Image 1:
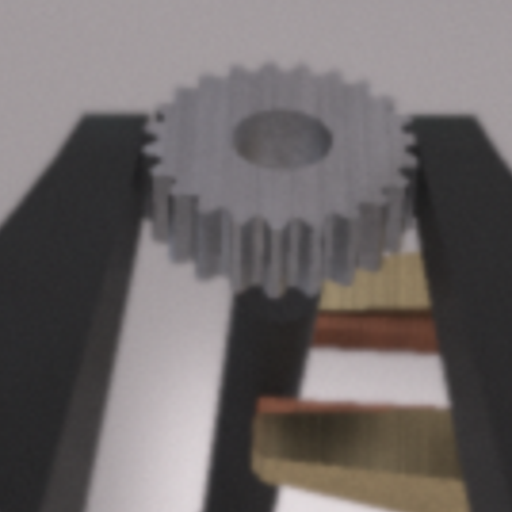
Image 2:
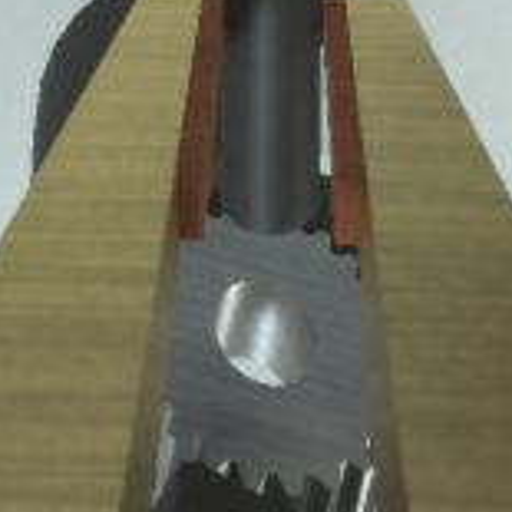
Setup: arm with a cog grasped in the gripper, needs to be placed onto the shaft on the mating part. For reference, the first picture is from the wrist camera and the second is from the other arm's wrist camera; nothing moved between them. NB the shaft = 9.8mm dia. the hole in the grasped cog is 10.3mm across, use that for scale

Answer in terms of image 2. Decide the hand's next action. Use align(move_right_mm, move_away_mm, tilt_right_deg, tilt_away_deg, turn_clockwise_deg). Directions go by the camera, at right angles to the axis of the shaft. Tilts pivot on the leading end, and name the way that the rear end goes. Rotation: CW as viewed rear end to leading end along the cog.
align(0.2, -1.4, 12, -5, 0)
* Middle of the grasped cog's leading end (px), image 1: (279,204)
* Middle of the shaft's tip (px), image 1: (278,284)
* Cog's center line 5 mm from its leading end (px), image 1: (280,166)
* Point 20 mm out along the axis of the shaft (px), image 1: (299,166)
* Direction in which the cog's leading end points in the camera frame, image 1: [-0.06, 0.86, 0.51]
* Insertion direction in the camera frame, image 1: [-0.14, 0.72, 0.68]
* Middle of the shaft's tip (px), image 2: (270,195)
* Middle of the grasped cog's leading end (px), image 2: (266,329)
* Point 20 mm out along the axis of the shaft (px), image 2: (266,414)
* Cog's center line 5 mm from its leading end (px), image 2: (254,378)
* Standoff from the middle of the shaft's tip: 13.5 mm
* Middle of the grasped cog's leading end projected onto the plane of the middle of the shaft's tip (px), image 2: (268,184)
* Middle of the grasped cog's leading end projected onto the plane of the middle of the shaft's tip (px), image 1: (266,282)
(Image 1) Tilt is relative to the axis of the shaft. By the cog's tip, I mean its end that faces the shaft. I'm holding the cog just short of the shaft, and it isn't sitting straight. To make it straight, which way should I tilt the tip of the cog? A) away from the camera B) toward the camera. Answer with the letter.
A
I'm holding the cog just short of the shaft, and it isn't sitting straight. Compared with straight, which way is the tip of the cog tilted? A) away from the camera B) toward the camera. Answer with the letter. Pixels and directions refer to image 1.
B
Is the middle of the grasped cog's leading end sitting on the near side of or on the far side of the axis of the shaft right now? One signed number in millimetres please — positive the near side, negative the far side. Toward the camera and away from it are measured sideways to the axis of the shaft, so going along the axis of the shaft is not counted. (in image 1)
0.0
